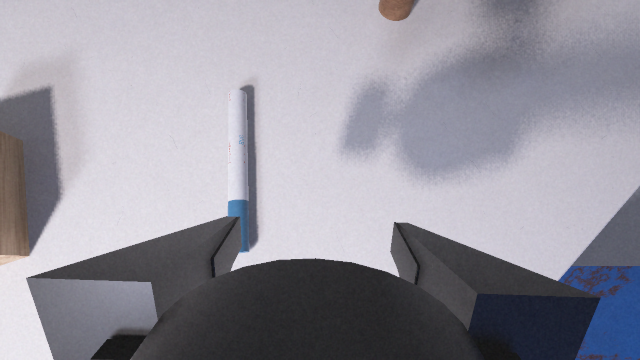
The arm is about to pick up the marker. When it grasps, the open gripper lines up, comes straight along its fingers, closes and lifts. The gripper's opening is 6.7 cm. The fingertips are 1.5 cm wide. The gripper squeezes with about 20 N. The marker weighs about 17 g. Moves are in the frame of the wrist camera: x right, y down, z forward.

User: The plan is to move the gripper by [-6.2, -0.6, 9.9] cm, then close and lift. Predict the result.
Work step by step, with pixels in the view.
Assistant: Open fingertips: [197, 201] and [282, 204]
Their height above the table: 1.2 cm
Way in: clear.
The fingers overlap it by 1.1 cm from their tips.
Width at the pads: 1.5 cm
Once gripped, the pads press on it about 10° from head-on.
Weight: about 17 g
Center of mass: [238, 167]
The pads can hold that.
Answer: It's held firmly, and lifts cleanly.

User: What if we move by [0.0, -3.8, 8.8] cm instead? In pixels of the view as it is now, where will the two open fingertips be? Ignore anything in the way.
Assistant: [273, 159] and [362, 163]

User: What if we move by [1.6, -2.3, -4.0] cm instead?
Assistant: [256, 179] and [476, 187]
